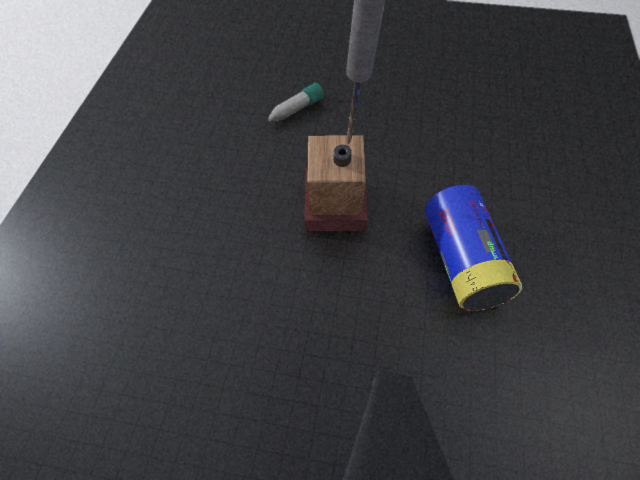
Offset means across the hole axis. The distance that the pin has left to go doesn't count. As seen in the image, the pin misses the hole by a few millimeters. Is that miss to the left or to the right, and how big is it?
To the right, 2.3 mm

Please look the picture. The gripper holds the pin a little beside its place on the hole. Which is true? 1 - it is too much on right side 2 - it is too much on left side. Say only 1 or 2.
1

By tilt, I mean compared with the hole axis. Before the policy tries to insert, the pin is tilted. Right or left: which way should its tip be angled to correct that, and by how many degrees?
Right, 3 degrees

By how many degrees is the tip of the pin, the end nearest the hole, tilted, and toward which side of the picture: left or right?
3° to the left

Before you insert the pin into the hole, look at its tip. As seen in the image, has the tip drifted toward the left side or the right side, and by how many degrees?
The left side, 3 degrees
